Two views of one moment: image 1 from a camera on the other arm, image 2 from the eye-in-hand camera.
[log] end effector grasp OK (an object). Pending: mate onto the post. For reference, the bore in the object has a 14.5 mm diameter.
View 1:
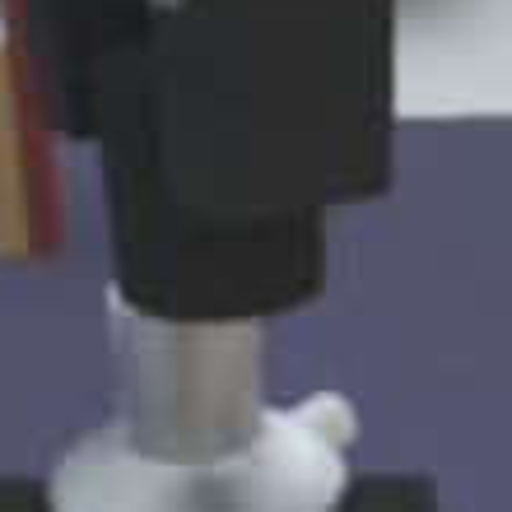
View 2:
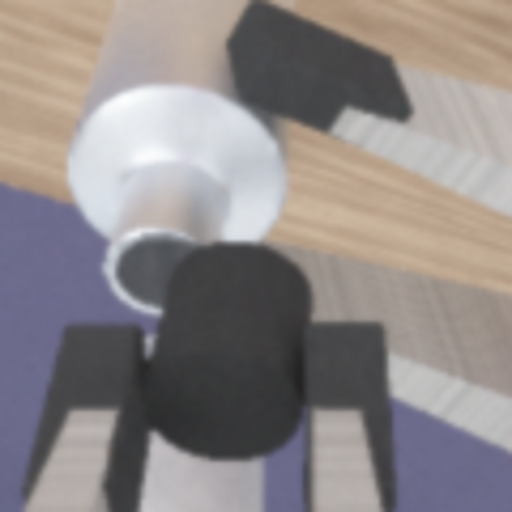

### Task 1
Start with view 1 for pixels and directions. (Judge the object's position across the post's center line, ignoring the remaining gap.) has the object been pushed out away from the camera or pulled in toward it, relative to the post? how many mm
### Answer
pulled in toward the camera, 8.9 mm

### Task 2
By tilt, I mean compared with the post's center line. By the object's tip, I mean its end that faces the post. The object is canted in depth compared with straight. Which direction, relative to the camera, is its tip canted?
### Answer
Toward the camera

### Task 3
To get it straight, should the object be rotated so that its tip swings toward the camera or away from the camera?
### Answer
Away from the camera

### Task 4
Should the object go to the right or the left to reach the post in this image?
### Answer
The left
